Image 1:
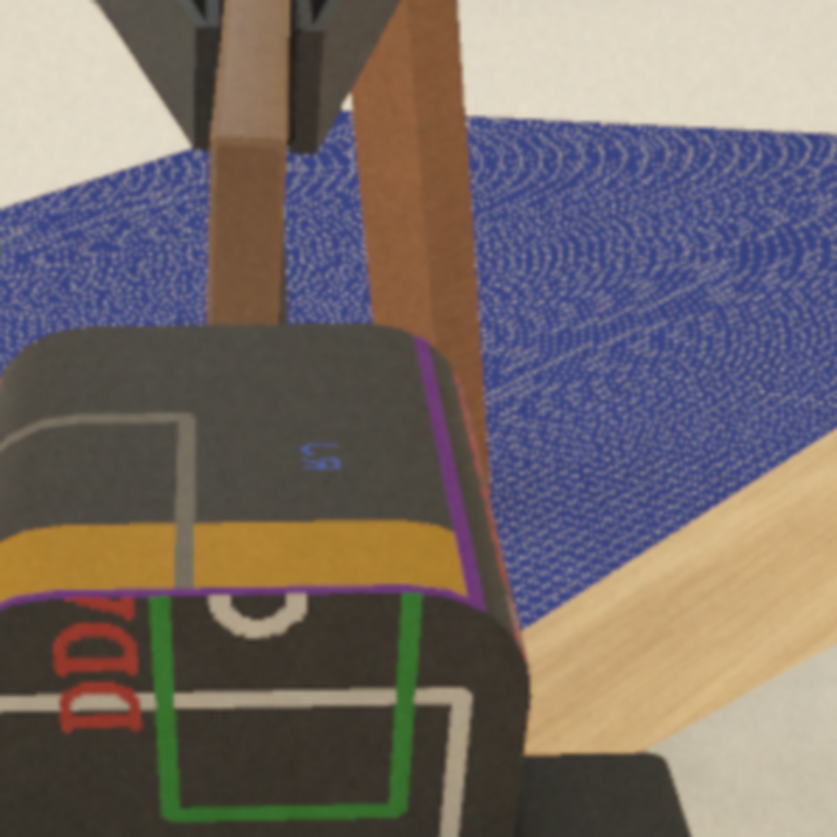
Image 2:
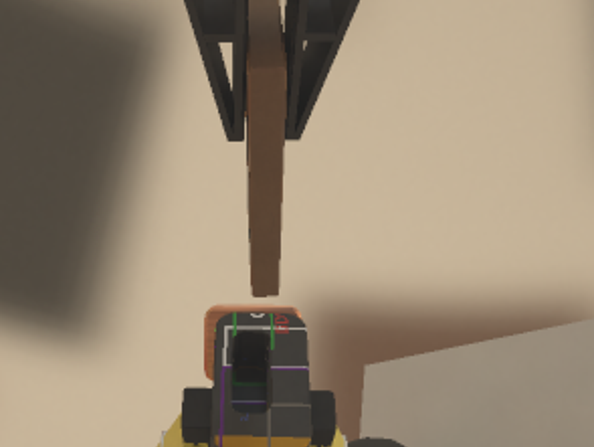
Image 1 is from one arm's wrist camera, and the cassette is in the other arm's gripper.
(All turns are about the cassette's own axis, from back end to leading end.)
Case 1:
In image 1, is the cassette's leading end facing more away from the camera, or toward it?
Toward
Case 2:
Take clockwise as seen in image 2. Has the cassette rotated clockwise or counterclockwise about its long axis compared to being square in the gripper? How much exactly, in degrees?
0 degrees
